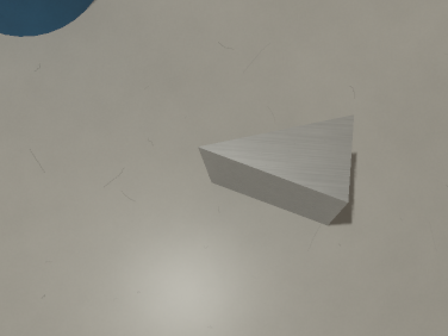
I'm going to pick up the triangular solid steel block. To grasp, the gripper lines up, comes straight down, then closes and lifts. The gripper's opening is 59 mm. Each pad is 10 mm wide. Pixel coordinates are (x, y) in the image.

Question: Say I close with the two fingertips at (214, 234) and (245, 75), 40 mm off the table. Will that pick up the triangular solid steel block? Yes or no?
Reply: Yes
